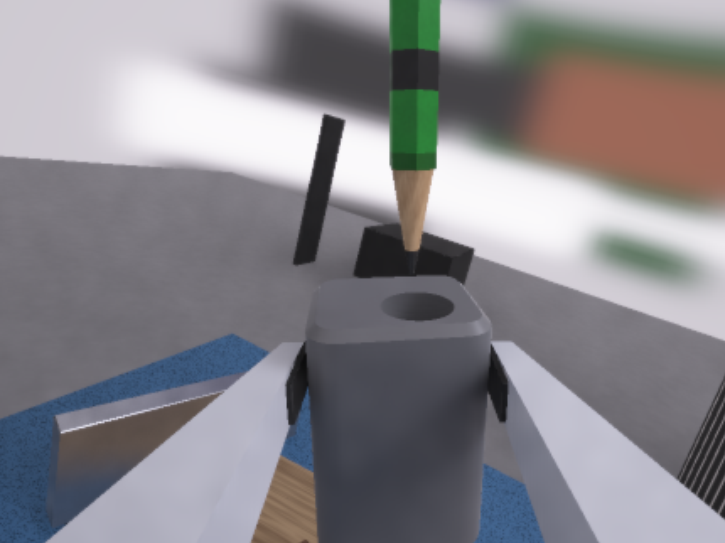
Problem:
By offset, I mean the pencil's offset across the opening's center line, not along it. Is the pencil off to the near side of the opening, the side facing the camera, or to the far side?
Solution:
near
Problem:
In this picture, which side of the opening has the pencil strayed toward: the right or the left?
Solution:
It has strayed toward the left.
